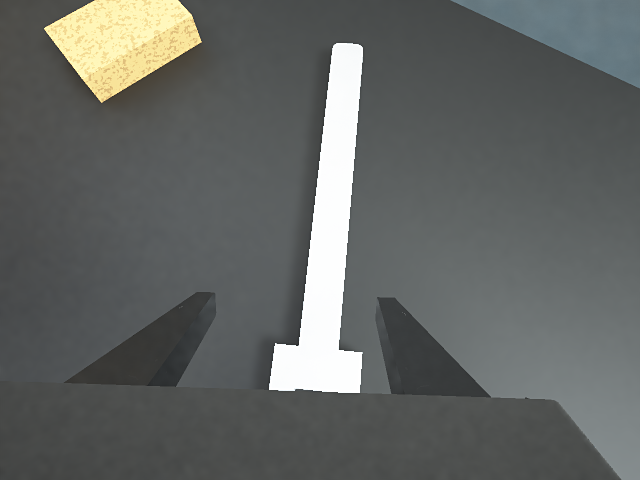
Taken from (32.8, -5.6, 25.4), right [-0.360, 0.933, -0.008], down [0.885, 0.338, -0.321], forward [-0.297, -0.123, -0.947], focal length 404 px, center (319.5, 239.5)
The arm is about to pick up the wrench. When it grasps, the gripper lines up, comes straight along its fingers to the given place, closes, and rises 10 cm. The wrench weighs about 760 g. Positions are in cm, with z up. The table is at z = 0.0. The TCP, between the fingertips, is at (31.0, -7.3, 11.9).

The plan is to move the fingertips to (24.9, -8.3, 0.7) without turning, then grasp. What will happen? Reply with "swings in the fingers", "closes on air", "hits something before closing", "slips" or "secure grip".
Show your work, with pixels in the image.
Open fingertips: (286, 239) and (369, 241)
Their height above the table: 0.7 cm
Way in: clear.
The fingers overlap it by 1.1 cm from their tips.
Width at the pads: 2.3 cm
Once gripped, the pads press on it about 5° from head-on.
Weight: about 760 g
Center of mass: (329, 234)
The pads can hold that.
Answer: secure grip

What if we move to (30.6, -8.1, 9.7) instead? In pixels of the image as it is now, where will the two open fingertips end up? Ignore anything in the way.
(214, 293) and (351, 297)

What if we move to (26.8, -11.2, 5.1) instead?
(215, 225) and (315, 227)

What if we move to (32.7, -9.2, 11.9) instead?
(142, 328) and (305, 333)
